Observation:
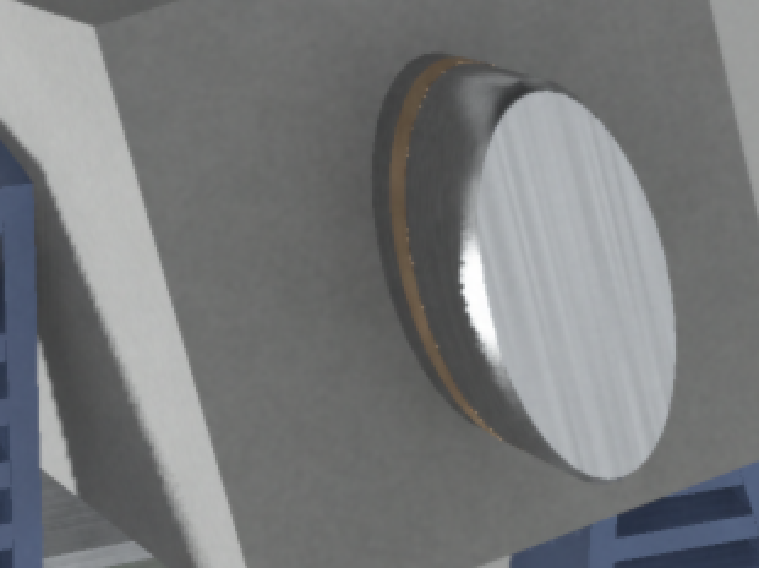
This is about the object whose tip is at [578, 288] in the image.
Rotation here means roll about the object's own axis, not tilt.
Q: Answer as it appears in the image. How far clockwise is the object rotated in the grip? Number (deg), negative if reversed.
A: -11
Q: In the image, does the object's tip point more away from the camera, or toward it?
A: toward
